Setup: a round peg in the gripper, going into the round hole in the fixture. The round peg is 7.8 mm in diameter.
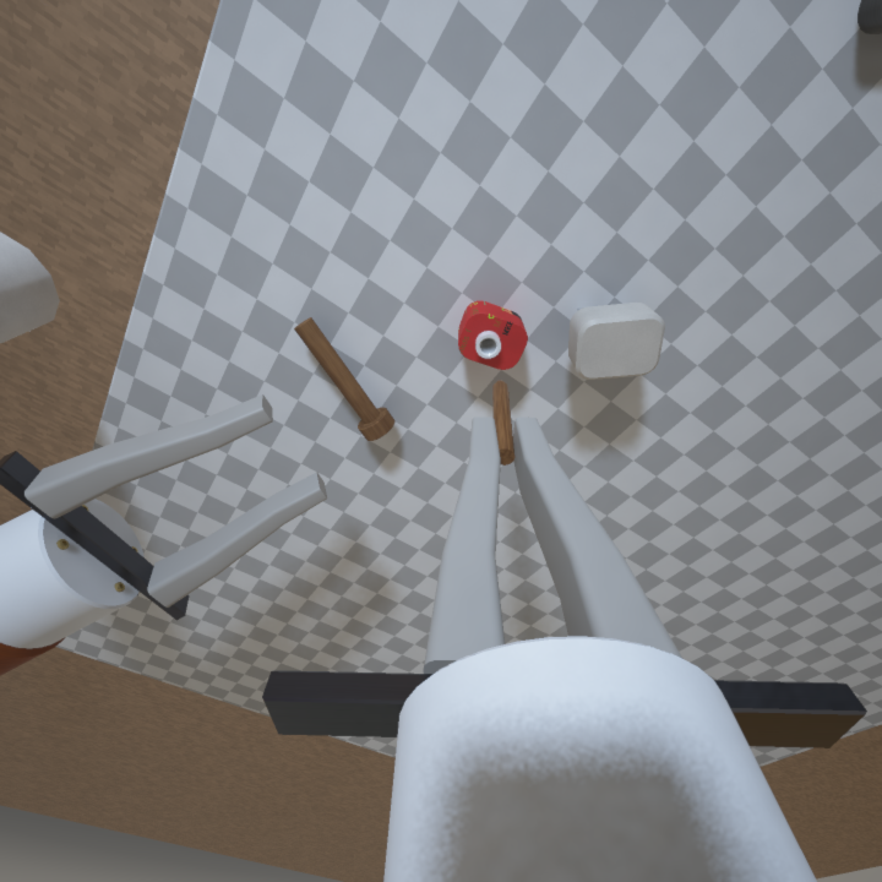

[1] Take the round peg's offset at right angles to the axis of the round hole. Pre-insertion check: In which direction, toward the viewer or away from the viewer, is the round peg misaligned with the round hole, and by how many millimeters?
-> Away from the viewer, 5 mm

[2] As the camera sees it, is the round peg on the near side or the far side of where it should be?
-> the far side

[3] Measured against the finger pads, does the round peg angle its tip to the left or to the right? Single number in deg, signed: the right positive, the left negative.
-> 3

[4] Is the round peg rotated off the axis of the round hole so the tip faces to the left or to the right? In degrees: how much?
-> 3° right
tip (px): [500, 384]
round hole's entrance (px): [488, 346]
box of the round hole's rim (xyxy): [480, 338, 496, 354]
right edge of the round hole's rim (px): [496, 345]
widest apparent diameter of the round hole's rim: 16 px
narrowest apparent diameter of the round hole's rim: 15 px
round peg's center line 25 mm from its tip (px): [501, 408]
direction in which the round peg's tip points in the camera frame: [0.08, -0.55, 0.83]
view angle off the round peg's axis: 26°
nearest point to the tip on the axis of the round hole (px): [492, 376]
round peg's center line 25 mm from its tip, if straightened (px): [504, 408]
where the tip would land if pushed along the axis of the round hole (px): [494, 354]
